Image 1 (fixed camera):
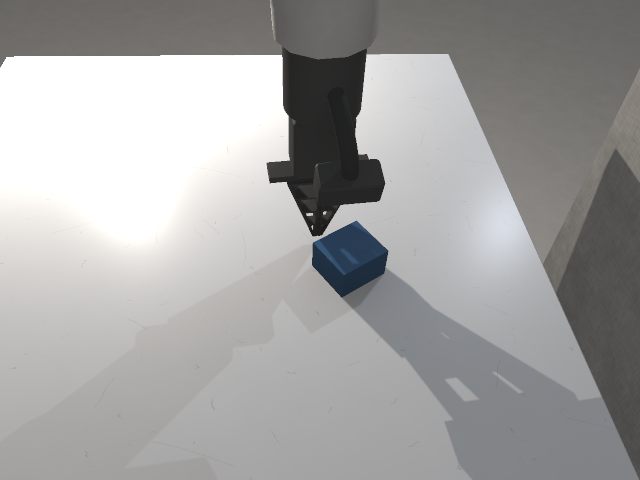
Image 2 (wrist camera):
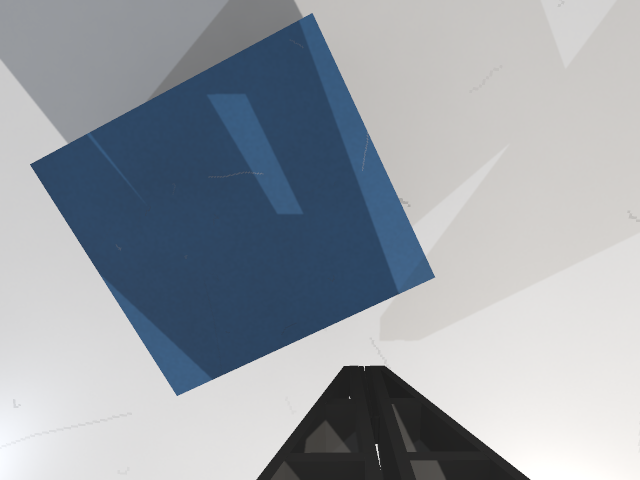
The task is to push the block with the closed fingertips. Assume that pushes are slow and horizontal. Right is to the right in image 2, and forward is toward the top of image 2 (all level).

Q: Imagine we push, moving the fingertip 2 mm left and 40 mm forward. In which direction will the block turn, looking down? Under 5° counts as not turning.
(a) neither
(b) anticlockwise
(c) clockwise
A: b

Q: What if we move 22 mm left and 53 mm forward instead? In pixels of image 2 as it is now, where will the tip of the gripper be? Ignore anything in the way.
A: (262, 143)
